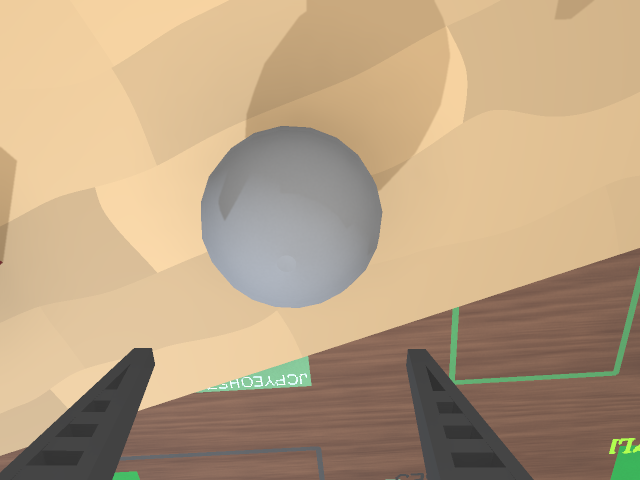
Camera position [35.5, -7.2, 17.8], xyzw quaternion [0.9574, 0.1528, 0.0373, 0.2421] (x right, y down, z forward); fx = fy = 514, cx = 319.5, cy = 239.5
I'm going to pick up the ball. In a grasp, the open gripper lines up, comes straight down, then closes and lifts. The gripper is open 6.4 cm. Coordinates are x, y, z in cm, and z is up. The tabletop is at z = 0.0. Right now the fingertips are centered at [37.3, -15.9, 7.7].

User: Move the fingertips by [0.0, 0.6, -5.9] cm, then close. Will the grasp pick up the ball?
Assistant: Yes.

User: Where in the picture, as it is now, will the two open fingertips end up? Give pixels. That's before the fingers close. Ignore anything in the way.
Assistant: [205, 230] and [389, 231]

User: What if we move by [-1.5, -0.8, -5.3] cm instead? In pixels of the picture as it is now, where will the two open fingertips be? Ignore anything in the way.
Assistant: [149, 258] and [334, 259]

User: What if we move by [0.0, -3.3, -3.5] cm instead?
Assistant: [167, 357] and [354, 357]
